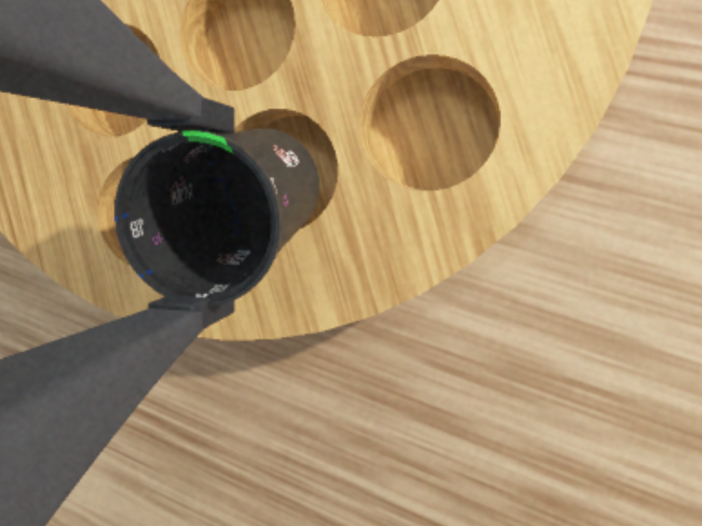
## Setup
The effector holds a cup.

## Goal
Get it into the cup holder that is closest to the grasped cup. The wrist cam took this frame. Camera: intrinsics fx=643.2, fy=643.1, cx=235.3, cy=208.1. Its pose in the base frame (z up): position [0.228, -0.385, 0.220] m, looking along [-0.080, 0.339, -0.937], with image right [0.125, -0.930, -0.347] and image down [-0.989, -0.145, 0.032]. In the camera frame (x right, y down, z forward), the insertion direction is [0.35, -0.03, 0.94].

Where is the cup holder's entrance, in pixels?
(276, 171)
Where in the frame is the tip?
(264, 184)
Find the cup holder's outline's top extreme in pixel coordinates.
(278, 108)
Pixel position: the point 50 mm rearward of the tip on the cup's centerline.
(204, 215)
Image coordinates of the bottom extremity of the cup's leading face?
(264, 239)
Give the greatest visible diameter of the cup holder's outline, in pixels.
125 px
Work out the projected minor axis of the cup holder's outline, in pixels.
119 px
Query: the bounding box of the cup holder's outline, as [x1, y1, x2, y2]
[218, 108, 337, 233]
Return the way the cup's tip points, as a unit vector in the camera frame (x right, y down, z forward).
[0.32, -0.18, 0.93]
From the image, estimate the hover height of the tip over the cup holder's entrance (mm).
6.4 mm
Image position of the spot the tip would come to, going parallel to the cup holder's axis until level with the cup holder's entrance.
(270, 184)
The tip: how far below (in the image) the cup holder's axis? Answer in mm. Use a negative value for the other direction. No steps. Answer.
4.3
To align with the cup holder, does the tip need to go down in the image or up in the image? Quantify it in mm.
Up, 4.3 mm
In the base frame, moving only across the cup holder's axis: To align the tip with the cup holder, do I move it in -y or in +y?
-y
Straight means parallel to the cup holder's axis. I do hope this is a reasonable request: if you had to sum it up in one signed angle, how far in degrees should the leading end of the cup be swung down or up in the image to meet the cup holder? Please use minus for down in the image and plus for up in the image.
-8°
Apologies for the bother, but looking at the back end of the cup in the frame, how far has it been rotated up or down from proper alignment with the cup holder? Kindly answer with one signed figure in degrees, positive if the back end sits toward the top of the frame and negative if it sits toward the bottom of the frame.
-8°
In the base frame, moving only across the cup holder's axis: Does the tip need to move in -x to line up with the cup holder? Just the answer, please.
No
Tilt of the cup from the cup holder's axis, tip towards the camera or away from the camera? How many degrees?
Away, 2 deg
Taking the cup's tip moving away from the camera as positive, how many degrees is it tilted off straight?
2°
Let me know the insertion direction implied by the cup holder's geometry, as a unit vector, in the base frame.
[0.00, 0.00, -1.00]
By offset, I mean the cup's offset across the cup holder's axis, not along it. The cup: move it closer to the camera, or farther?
Closer
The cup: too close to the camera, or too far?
Too far
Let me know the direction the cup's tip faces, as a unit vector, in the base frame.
[0.14, 0.04, -0.99]
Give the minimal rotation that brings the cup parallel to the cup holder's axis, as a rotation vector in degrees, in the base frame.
[-2, 8, 0]
